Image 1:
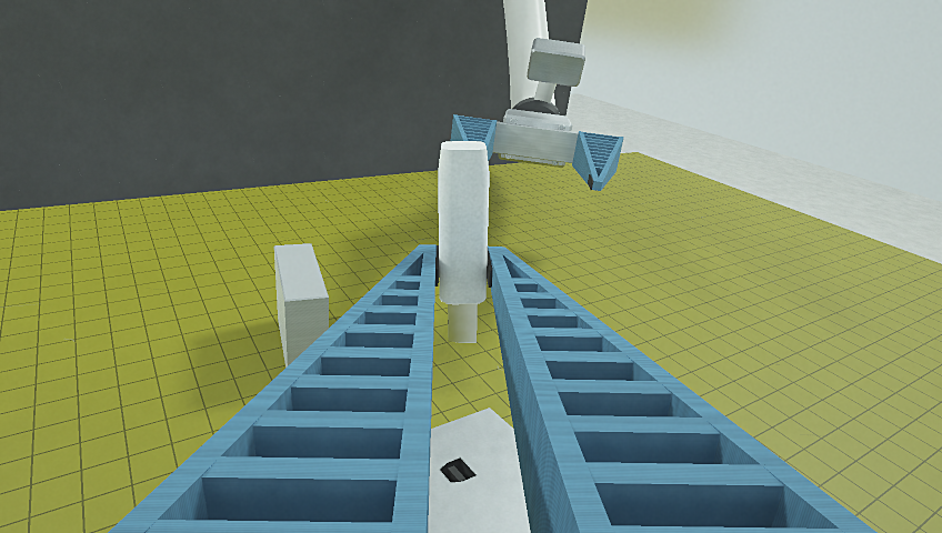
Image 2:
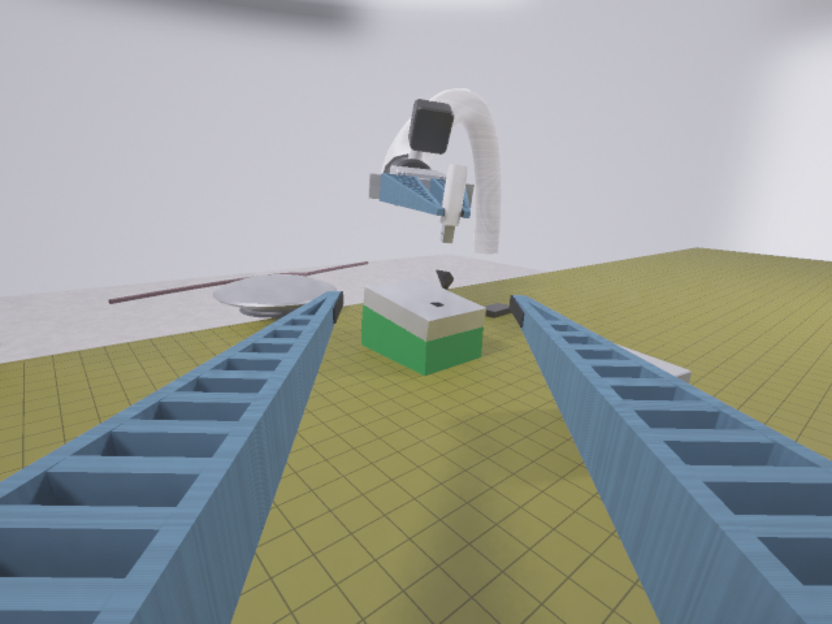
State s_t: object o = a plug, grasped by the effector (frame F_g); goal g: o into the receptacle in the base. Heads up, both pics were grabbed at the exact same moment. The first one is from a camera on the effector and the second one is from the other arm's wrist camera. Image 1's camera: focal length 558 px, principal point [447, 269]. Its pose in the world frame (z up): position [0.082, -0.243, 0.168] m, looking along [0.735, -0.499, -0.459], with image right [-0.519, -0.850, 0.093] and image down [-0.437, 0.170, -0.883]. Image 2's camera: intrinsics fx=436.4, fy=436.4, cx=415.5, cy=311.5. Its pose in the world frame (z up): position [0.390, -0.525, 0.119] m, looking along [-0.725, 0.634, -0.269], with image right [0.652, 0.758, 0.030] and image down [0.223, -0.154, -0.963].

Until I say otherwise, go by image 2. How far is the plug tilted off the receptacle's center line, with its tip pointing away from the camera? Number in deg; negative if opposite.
-2
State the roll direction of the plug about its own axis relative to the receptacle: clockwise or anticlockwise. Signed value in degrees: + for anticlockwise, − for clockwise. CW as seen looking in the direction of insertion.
-31
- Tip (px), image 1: [461, 335]
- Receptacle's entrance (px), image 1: [456, 471]
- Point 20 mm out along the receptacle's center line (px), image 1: [459, 413]
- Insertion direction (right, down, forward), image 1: [-0.03, 0.93, 0.36]
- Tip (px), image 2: [446, 242]
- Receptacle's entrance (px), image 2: [437, 304]
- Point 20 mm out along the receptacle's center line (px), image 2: [441, 277]
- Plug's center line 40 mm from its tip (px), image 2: [456, 180]
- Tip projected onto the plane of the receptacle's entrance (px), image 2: [437, 304]
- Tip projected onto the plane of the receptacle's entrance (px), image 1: [456, 471]
